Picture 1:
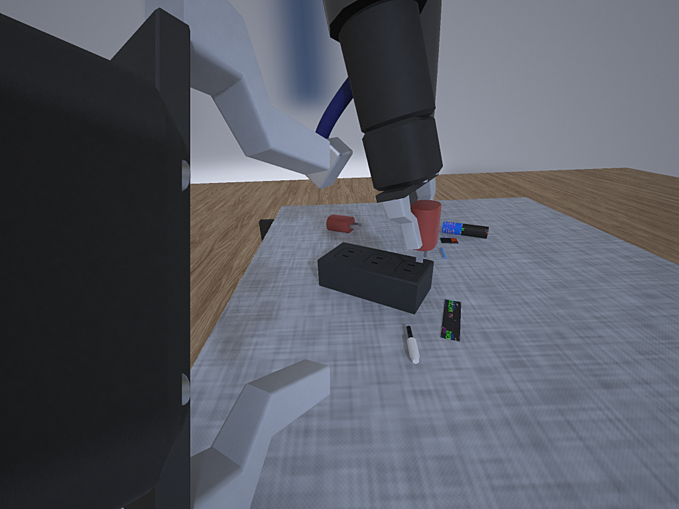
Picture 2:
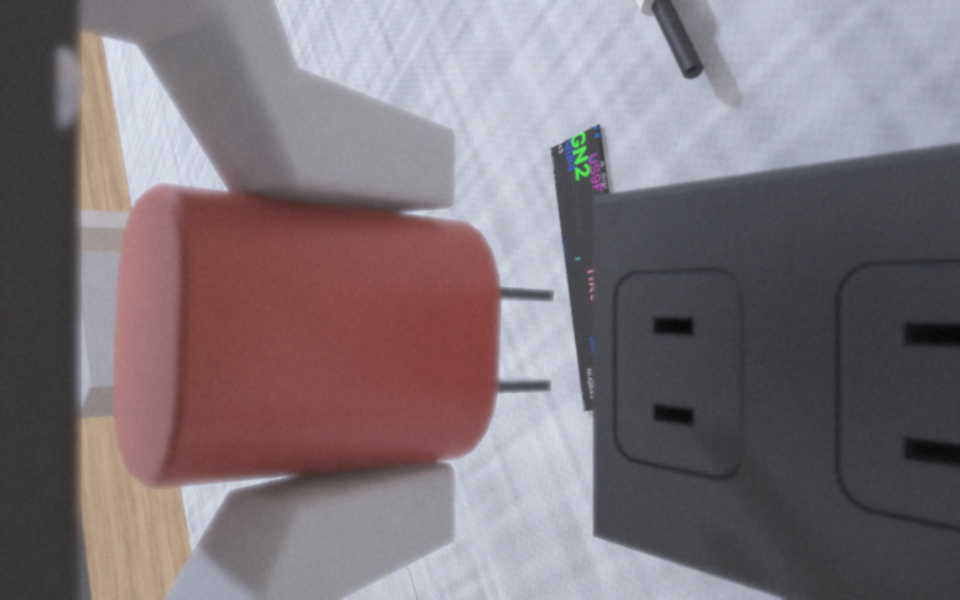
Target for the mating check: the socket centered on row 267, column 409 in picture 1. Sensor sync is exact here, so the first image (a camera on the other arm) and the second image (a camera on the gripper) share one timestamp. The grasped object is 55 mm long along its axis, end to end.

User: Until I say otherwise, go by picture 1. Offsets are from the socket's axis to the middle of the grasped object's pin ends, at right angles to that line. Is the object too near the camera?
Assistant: Yes
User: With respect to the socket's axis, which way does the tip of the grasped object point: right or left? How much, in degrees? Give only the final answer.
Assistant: 1 degree right
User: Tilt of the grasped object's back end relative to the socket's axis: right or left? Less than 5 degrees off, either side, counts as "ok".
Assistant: ok
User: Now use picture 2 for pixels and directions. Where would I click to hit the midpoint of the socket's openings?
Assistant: (672, 370)
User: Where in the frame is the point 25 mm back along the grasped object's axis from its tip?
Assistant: (390, 337)
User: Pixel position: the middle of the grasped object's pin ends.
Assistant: (539, 339)
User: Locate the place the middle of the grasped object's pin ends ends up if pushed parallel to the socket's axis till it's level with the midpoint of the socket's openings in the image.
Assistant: (607, 337)
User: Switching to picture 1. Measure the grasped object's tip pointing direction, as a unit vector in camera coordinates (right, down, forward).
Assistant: [0.06, 0.89, 0.46]
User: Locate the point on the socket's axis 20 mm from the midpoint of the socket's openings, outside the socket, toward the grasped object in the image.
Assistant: (410, 249)
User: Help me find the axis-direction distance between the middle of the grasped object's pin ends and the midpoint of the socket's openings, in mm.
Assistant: 14.3
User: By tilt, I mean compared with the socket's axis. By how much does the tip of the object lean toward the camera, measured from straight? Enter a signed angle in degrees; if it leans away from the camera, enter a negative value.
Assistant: -2°
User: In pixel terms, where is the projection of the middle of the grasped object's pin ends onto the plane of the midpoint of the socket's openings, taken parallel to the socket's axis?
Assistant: (420, 272)
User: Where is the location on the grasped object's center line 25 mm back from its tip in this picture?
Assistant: (423, 235)
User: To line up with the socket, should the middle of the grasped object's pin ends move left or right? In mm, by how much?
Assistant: 11.0 mm left
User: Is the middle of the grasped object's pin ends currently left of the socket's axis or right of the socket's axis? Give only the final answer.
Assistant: Right
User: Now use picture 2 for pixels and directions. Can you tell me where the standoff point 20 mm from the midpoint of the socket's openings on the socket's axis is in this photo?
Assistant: (571, 378)
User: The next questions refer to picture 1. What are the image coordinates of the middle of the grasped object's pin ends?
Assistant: (421, 259)
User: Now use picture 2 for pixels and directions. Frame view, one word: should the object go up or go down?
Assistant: down
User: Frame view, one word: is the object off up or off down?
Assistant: up
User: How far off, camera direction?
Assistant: 12.2 mm too far from the camera.
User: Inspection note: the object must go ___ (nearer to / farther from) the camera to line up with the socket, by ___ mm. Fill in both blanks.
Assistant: Nearer to, 12.2 mm
